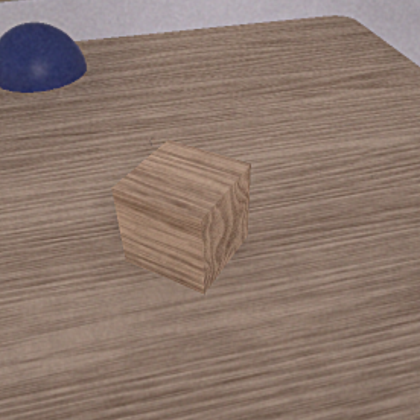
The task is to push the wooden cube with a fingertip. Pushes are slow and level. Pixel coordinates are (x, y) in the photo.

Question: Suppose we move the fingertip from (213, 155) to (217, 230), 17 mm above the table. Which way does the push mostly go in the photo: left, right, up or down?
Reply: down

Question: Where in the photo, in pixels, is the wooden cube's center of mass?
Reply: (185, 214)

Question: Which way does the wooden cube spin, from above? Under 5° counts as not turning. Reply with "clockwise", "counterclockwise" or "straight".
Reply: clockwise
